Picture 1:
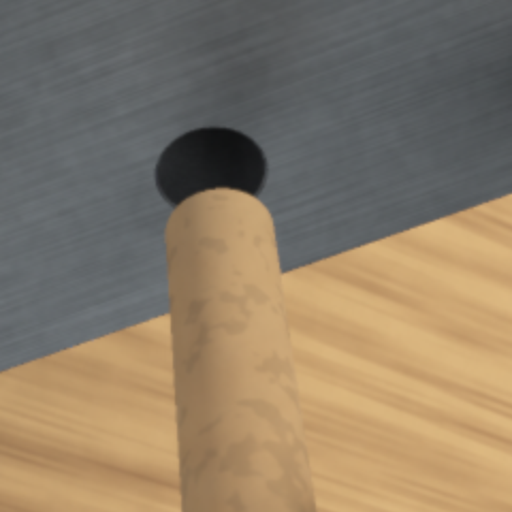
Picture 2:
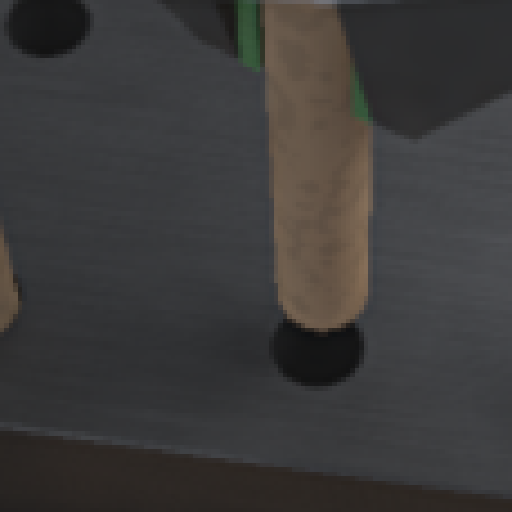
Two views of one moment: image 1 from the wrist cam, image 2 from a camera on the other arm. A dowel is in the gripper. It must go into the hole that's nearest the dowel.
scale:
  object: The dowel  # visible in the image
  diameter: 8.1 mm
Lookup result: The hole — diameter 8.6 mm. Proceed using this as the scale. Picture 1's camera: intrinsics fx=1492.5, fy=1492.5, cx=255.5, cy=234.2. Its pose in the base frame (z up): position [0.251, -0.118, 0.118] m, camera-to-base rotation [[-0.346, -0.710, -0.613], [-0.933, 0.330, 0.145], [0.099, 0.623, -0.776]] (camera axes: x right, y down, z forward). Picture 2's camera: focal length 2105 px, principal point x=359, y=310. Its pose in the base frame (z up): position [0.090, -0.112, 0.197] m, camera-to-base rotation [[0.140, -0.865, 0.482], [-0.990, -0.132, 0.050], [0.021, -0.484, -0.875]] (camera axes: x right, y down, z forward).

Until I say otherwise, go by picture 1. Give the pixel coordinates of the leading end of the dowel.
x=219, y=232

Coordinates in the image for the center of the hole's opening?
x=211, y=173

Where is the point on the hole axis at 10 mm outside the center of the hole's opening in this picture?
x=221, y=252

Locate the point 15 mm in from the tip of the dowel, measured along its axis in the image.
x=234, y=371

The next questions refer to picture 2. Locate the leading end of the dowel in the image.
x=322, y=290

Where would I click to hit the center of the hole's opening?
x=317, y=345

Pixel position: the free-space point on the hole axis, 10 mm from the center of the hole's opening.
x=317, y=292

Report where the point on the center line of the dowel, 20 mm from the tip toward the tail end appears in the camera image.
x=320, y=168

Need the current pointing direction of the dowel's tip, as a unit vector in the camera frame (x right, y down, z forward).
[-0.01, 0.49, 0.87]

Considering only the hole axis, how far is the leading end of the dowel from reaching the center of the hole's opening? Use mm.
9 mm

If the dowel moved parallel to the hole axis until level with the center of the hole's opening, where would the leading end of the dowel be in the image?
x=322, y=336

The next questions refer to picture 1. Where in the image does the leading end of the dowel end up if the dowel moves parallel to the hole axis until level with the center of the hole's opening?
x=210, y=162

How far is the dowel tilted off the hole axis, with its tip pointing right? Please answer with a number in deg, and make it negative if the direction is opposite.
1
